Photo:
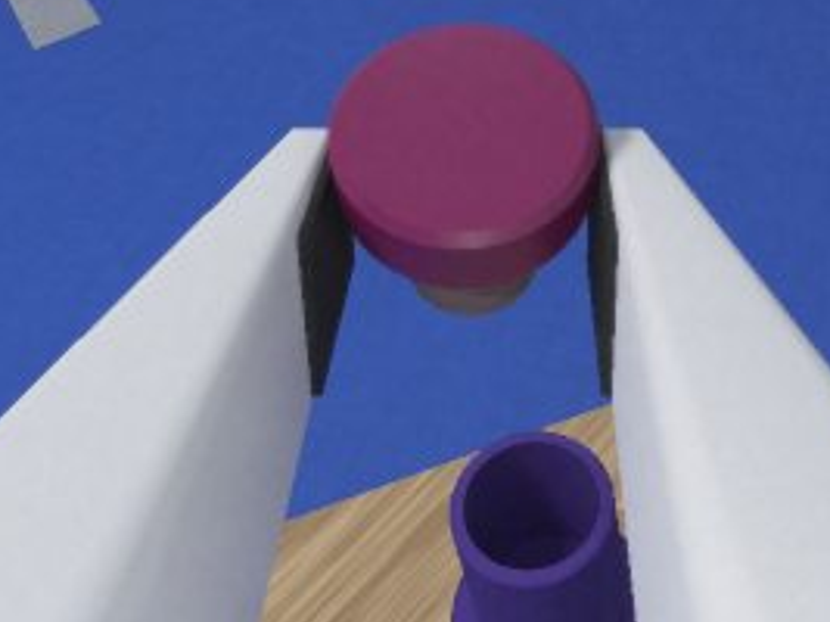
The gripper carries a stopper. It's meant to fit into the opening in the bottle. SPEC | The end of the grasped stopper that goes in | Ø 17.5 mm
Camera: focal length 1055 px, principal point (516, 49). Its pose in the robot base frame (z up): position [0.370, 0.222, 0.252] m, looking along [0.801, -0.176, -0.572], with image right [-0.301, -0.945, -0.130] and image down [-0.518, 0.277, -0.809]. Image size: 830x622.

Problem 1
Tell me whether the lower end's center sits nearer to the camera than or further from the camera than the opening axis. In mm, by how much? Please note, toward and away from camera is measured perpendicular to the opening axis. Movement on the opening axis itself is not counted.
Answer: further, 0.9 mm

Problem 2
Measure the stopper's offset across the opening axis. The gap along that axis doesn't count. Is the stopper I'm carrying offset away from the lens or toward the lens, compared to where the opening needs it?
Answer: It's offset away from the lens.

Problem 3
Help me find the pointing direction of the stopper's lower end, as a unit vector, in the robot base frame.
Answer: [0.30, 0.04, -0.95]

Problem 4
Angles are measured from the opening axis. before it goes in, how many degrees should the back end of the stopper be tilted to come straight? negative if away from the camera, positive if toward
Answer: -17°

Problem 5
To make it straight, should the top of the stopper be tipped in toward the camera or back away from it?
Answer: It should be tipped 17 degrees back away from the camera.

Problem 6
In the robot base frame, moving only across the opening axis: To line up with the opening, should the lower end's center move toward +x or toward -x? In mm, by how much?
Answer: -x, 1.0 mm

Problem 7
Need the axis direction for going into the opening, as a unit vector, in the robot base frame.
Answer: [0.00, 0.00, -1.00]

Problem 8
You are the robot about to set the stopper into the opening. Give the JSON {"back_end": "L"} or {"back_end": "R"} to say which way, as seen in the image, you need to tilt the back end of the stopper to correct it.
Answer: {"back_end": "L"}

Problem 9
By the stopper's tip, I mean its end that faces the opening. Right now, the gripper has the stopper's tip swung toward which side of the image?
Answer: Left

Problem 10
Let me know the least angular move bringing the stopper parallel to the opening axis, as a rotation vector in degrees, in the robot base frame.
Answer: [-2, 17, 0]

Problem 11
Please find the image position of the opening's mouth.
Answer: (531, 502)

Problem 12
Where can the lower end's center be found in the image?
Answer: (472, 254)

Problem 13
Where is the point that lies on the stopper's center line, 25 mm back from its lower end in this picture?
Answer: (463, 121)

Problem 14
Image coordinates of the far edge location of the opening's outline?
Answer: (518, 443)

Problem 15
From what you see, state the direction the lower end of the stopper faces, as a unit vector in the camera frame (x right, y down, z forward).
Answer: [0.00, 0.63, 0.78]

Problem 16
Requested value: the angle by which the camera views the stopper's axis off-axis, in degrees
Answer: 28 degrees

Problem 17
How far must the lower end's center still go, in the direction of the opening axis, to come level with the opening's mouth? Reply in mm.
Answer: 46.2 mm

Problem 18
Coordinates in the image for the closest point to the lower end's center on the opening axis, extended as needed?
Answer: (478, 259)

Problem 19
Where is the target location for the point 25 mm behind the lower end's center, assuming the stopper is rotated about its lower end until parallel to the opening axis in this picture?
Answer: (431, 69)

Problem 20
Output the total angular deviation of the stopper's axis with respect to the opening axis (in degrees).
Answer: 18 degrees
